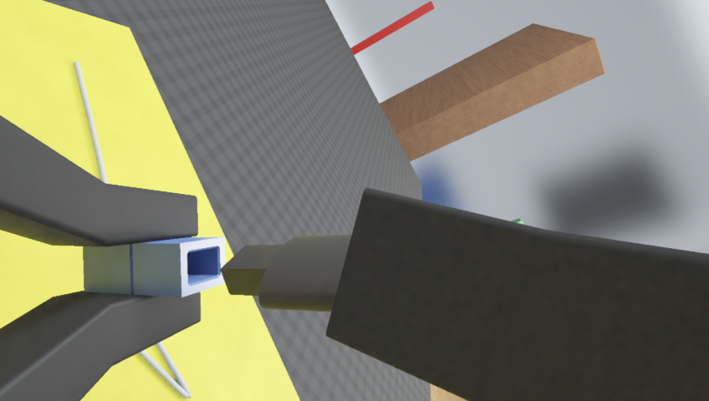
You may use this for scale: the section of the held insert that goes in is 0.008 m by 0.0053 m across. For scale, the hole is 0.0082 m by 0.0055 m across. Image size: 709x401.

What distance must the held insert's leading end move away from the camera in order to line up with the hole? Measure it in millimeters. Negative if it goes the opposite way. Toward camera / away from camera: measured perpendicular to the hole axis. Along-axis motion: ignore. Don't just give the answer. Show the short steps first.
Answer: Leading end at [237, 269], hole at [204, 264]
Gap along the axis ≈ 8.4 mm
Pushed straight in, it lands at [198, 268]
Its miss has a component of 6.5 px closer to the camera
Scale that way ≈ 3.75 px/mm
Offset = 6.5 / 3.75 = 1.7 mm
=> +1.7

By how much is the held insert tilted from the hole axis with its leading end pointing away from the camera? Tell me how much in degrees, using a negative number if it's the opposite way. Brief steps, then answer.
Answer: If it were straight, the held insert would be seen about 55° from end-on
It's seen about 53° from end-on
Its tail end leans 55 - 53 = 2° closer to the camera, so its leading end points farther from the camera
=> +2

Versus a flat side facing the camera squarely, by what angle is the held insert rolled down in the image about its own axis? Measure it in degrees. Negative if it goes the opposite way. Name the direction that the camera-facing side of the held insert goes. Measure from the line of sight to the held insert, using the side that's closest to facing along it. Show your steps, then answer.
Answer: Across its leading end, its midline runs from [232, 256] to [241, 281]
Square to the camera, that would run from [238, 253] to [236, 284]
So it's rolled about 34° down in the image
=> +34

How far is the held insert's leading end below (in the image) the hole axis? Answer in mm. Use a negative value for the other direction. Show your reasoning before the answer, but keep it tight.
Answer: Leading end at [237, 269], hole at [204, 264]
Gap along the axis ≈ 8.4 mm
Pushed straight in, it lands at [198, 268]
Its miss has a component of 3.5 px down in the image
Scale that way ≈ 5.54 px/mm
Offset = 3.5 / 5.54 = 0.6 mm
=> +0.6

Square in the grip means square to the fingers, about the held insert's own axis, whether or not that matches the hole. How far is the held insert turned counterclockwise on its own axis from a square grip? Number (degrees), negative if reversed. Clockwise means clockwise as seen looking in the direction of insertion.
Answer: +30

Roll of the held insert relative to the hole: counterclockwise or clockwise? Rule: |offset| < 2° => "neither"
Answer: counterclockwise

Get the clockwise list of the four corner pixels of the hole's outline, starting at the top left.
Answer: [188, 252], [218, 247], [219, 275], [189, 284]

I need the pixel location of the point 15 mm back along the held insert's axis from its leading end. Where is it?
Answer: [314, 269]

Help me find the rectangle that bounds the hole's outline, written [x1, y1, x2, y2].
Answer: [188, 247, 219, 284]

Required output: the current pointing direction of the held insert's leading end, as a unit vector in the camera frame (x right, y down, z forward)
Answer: [-0.94, 0.06, 0.35]

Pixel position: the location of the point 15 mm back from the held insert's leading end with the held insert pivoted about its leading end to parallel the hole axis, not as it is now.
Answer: [315, 271]

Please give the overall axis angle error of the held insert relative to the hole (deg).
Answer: 2°

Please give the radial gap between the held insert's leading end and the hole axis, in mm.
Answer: 1.8 mm
